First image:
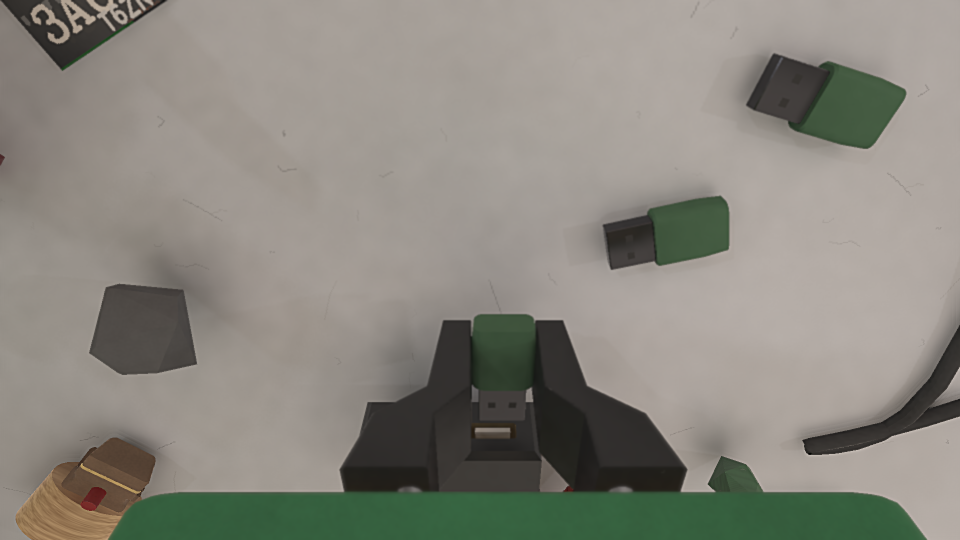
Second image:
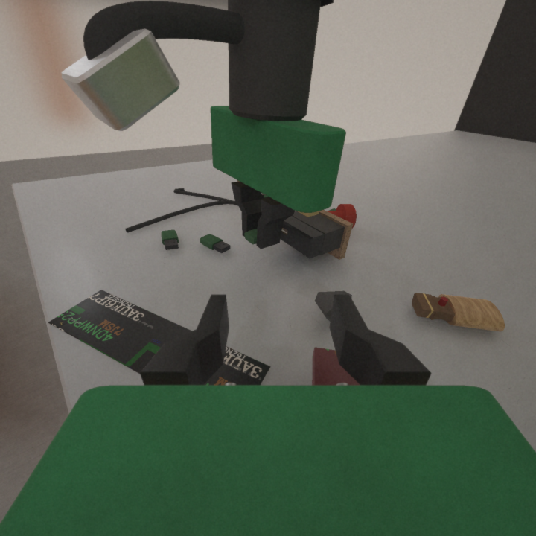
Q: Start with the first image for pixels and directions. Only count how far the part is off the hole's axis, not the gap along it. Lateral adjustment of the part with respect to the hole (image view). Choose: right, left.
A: Left
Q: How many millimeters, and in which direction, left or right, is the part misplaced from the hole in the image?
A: 2.2 mm, right
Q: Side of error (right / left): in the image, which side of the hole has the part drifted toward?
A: Right
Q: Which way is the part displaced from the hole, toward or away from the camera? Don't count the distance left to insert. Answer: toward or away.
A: toward
